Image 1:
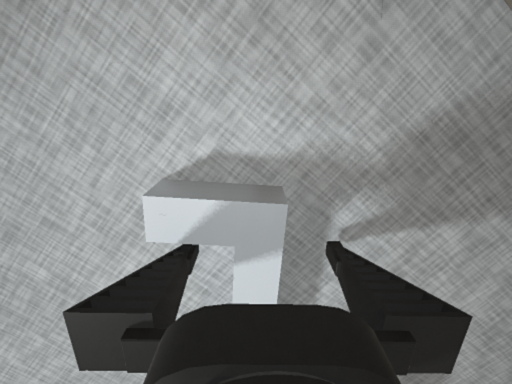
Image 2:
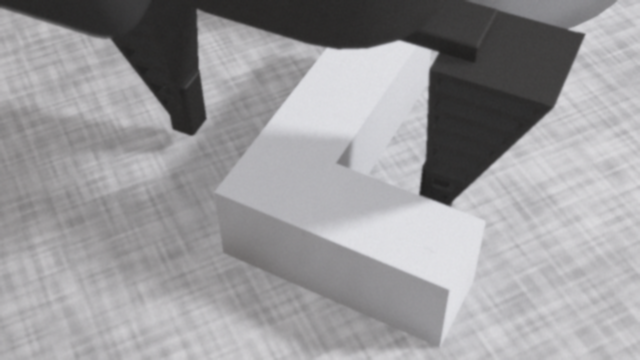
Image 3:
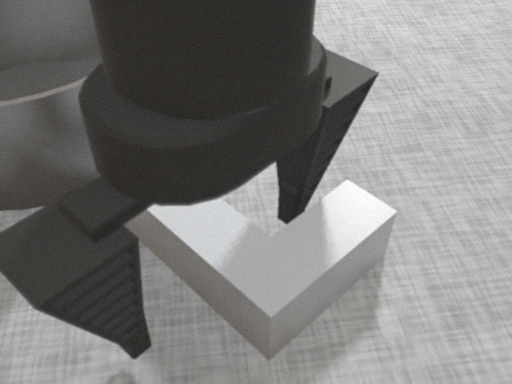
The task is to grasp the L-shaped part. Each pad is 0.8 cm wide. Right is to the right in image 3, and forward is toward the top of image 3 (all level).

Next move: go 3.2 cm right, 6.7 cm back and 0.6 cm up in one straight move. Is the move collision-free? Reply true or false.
false
